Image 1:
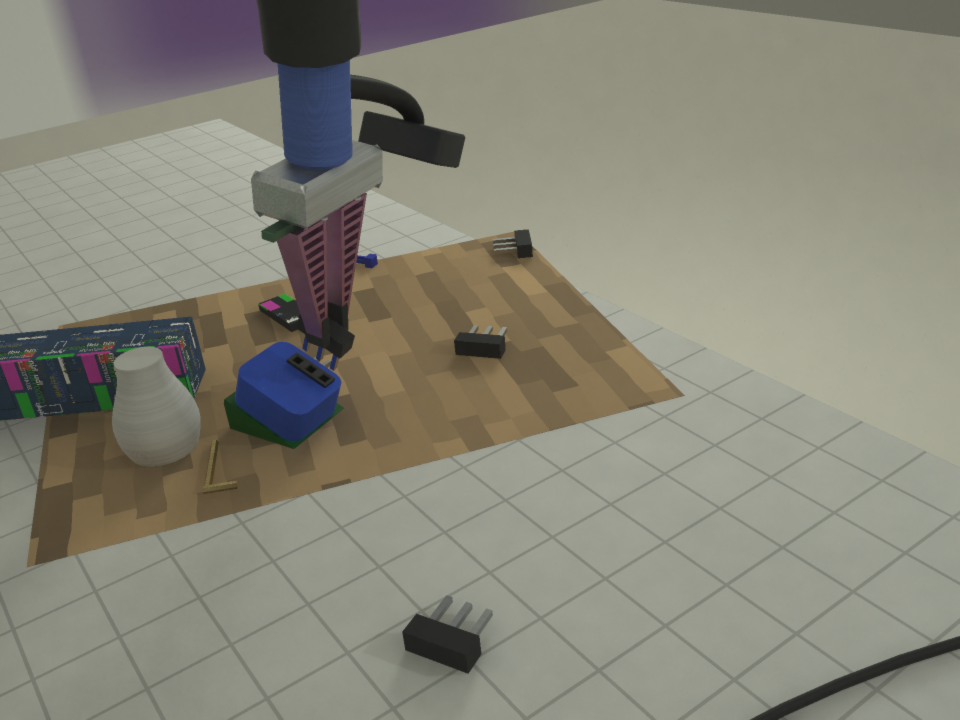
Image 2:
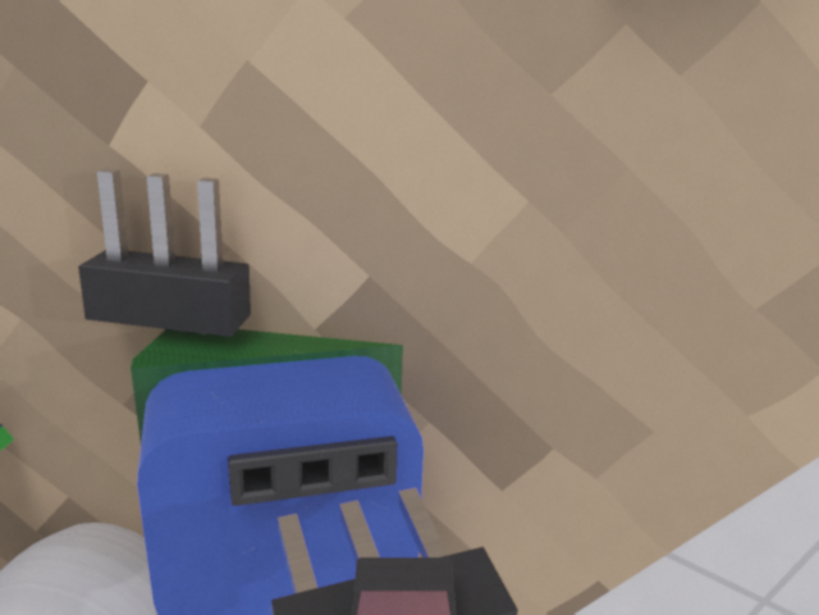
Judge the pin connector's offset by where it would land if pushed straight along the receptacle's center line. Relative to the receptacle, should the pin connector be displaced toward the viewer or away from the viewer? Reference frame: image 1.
Away from the viewer
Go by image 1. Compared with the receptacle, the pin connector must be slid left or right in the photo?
Left
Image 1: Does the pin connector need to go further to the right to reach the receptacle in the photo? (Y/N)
N
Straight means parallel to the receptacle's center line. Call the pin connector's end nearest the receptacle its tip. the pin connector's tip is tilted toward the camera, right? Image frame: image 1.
no
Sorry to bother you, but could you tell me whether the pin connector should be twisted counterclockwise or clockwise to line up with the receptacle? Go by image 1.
Clockwise
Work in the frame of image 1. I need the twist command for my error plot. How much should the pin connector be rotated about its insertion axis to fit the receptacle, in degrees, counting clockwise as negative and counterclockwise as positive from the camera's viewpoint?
-2°
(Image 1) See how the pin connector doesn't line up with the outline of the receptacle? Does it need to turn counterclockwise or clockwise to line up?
clockwise
